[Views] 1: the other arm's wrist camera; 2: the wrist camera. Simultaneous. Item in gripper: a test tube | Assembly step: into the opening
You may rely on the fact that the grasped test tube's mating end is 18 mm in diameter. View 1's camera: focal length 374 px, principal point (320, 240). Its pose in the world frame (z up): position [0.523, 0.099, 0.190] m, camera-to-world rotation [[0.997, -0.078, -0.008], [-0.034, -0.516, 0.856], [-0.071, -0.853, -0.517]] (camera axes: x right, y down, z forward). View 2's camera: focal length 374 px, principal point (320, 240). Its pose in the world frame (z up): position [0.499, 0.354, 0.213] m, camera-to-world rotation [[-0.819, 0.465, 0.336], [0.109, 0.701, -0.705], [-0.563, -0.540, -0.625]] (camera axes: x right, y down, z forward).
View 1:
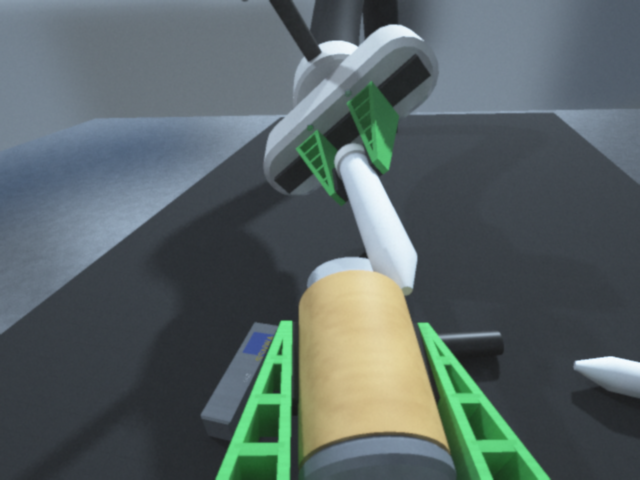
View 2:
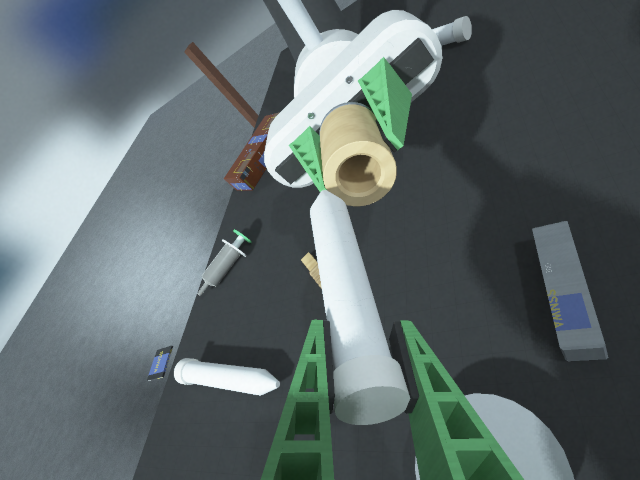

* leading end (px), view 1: (406, 290)
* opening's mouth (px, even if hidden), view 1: (351, 307)
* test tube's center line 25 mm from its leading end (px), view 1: (388, 248)
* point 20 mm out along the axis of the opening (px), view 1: (346, 269)
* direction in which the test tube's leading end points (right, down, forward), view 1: [0.10, 0.58, -0.81]
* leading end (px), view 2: (324, 193)
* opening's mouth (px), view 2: (360, 176)
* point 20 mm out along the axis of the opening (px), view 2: (365, 197)
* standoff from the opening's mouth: 3 mm
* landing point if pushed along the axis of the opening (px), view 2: (324, 191)
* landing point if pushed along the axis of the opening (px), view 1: (407, 296)

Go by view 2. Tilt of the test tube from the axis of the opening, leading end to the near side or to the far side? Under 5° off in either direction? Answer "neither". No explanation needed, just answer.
neither

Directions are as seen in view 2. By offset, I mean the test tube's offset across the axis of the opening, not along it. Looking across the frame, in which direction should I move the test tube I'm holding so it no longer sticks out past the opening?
To the right.

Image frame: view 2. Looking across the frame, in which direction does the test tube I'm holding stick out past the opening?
To the left.

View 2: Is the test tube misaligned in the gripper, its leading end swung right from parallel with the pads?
no

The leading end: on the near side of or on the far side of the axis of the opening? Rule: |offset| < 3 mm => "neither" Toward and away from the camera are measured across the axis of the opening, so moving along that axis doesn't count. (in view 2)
far side
